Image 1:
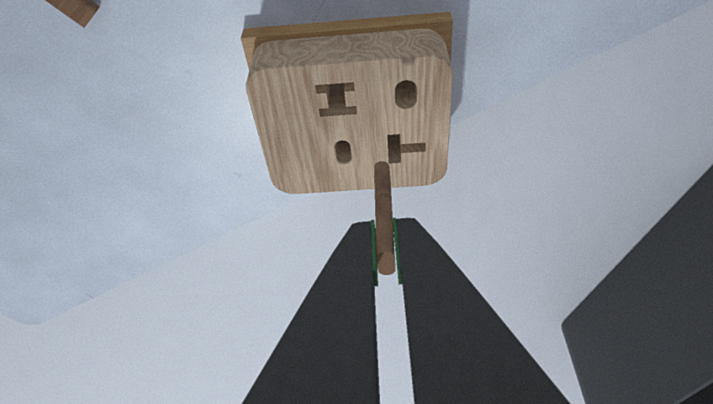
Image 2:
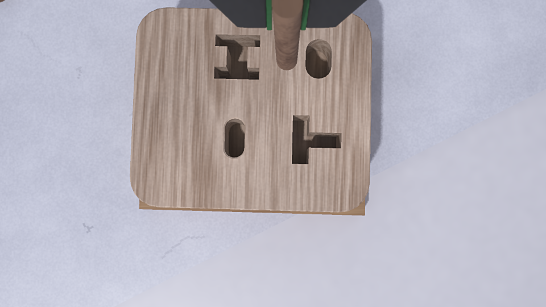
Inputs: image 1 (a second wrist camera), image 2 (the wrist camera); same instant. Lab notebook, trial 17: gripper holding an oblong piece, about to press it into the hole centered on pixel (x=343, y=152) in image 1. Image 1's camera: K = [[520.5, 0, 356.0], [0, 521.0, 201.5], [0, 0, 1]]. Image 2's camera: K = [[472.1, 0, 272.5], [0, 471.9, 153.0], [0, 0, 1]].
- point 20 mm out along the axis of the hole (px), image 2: [226, 129]
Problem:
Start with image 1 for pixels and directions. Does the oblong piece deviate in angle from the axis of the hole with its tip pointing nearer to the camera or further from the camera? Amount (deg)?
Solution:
nearer, 0.4 degrees
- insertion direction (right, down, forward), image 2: [0.01, 0.06, 1.00]
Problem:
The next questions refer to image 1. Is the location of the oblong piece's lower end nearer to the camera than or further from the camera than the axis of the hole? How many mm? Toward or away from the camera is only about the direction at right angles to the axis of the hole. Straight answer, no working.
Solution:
nearer, 17.1 mm
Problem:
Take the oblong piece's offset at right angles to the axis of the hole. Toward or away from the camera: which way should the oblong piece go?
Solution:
Away from the camera
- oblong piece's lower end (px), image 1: [382, 173]
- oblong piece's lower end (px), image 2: [286, 47]
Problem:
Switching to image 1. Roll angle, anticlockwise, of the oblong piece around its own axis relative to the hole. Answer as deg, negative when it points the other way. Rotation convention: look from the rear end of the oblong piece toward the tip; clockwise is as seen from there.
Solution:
1.6
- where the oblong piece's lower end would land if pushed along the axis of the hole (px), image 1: [378, 111]
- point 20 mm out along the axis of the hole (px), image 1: [342, 193]
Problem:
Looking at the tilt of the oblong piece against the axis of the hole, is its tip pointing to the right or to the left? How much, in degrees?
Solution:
right, 0.9 degrees
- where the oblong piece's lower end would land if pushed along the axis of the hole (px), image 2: [284, 78]
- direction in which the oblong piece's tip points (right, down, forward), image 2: [0.03, 0.05, 1.00]
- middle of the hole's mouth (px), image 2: [234, 137]
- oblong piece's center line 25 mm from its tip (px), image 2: [287, 2]
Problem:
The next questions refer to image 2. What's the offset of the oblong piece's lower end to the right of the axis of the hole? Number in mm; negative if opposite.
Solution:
13.4
